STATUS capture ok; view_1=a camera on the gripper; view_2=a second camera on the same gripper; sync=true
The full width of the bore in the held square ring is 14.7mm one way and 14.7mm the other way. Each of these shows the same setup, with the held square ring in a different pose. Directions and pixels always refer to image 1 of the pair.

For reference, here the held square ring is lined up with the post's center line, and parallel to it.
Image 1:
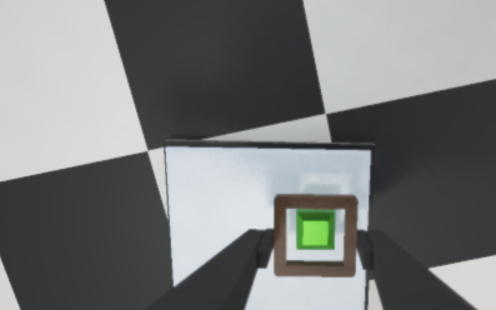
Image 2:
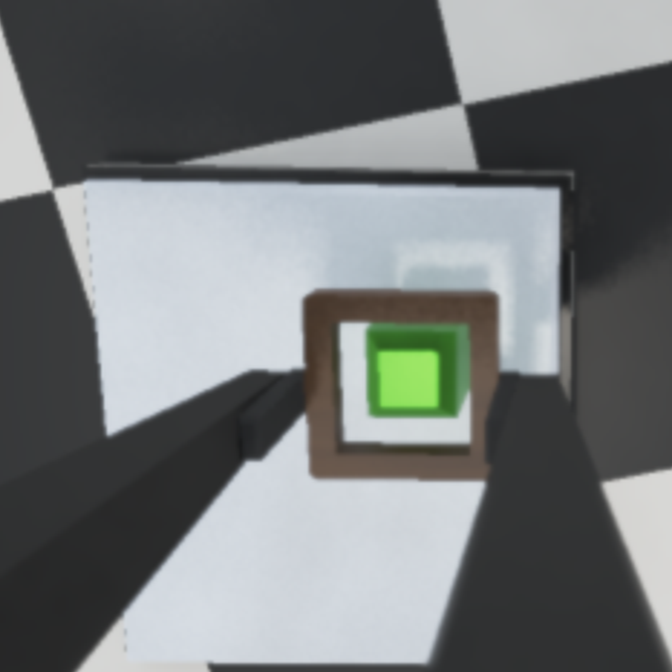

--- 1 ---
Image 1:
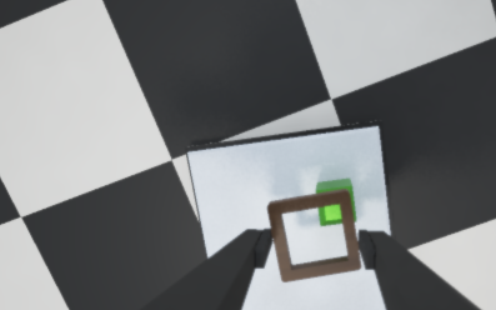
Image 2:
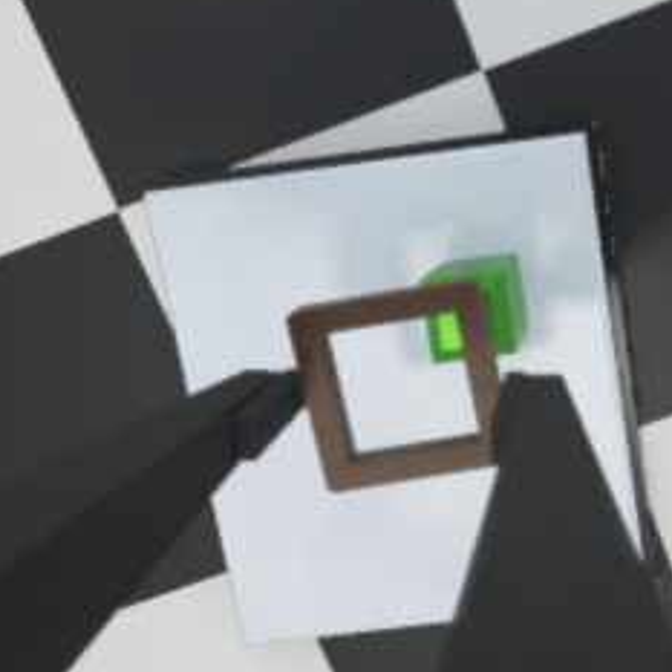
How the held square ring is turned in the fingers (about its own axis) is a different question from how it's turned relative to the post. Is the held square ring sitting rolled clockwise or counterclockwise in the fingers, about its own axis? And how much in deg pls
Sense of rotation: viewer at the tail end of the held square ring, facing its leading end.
counterclockwise, 11°

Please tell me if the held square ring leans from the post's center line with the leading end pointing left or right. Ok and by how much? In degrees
left, 2°

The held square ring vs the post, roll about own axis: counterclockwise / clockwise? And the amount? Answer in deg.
counterclockwise, 2°
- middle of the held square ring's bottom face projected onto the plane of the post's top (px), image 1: [315, 226]
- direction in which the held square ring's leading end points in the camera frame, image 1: [-0.02, -0.22, 0.98]

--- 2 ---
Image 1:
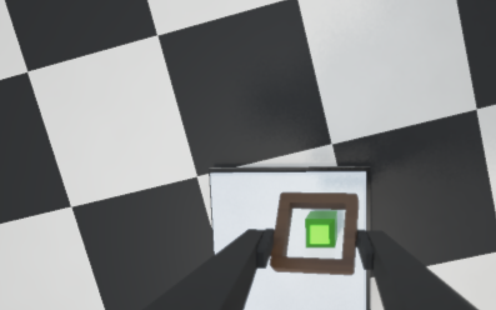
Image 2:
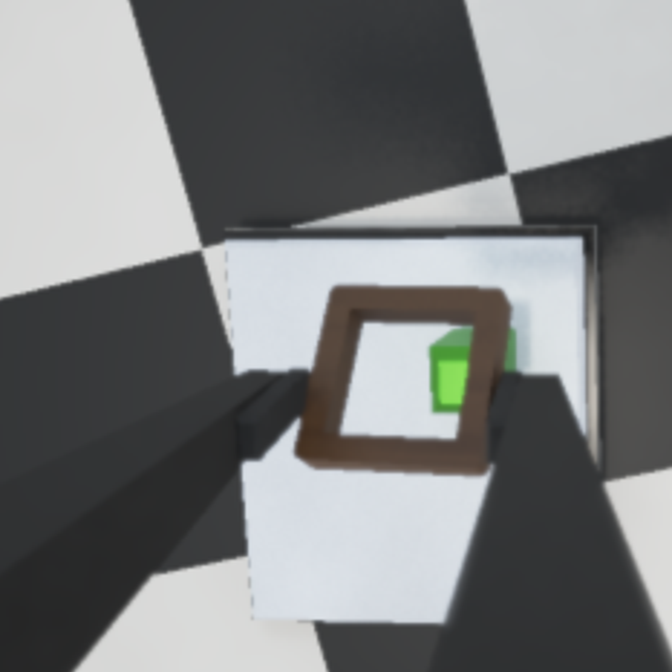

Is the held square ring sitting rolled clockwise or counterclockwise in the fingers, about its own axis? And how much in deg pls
clockwise, 5°

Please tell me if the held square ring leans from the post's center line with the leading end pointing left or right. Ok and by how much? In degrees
right, 5°

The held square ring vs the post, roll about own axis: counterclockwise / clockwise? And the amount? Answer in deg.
clockwise, 2°
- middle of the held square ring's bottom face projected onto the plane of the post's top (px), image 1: [327, 212]
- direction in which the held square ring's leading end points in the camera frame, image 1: [0.15, 0.42, 0.90]

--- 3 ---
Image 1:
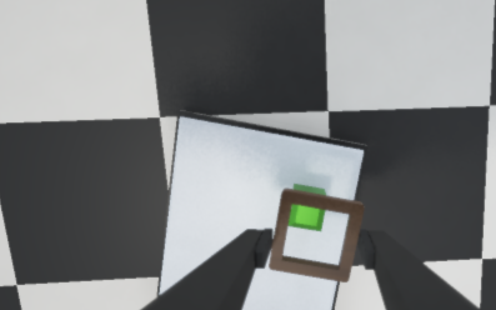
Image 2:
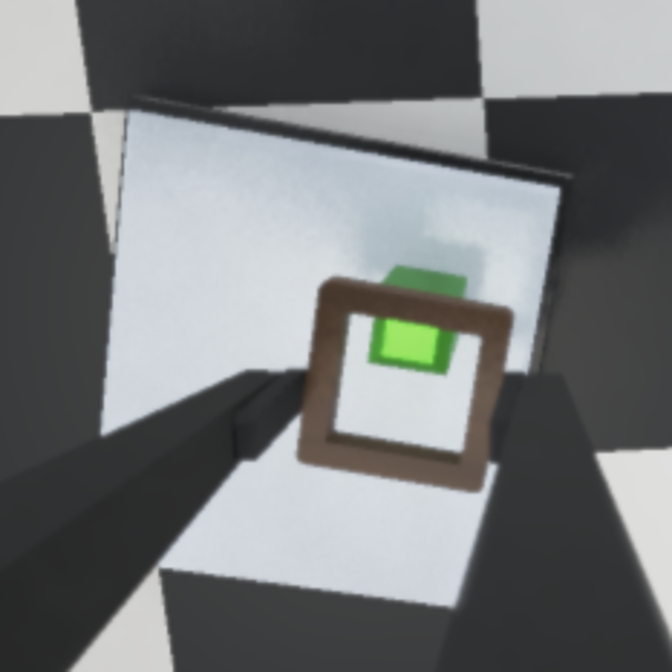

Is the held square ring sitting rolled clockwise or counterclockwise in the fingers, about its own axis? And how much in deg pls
clockwise, 10°

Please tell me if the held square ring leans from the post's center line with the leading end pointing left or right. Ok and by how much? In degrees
right, 3°

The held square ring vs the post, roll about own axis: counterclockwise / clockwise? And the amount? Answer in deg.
0°
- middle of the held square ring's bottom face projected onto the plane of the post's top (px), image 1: [313, 218]
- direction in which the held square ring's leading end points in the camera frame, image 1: [-0.02, -0.22, 0.98]

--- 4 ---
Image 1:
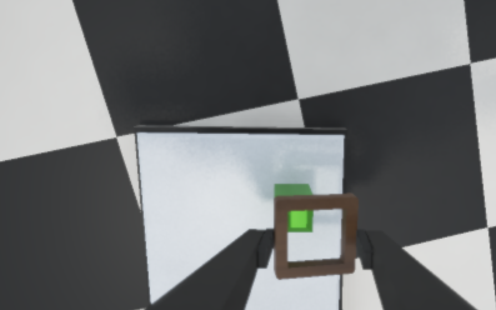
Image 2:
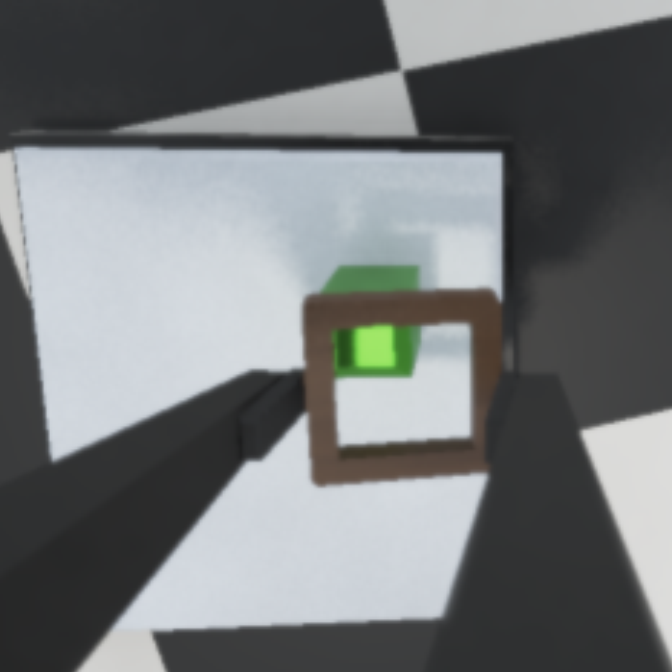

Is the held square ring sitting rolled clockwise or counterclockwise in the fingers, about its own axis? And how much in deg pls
0°

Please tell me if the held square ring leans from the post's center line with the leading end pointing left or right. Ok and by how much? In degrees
left, 7°

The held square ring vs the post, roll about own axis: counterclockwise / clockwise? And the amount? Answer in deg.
0°
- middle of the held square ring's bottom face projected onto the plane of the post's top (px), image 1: [312, 228]
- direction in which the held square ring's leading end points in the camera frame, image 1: [-0.25, -0.27, 0.93]
